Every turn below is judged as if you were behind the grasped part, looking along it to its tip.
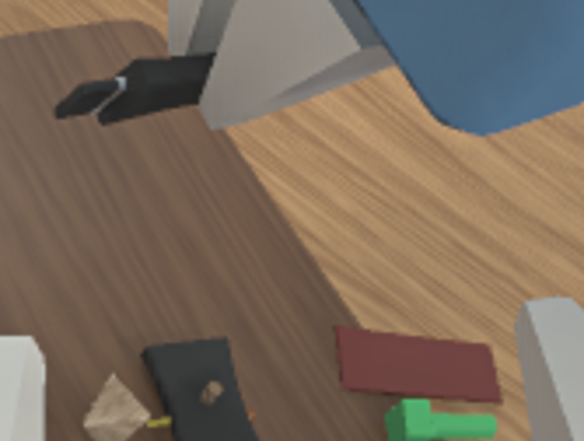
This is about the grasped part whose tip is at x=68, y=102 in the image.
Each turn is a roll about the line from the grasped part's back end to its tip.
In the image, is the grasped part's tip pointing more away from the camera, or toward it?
Toward
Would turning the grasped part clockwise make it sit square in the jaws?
Yes
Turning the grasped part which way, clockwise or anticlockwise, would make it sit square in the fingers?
Clockwise
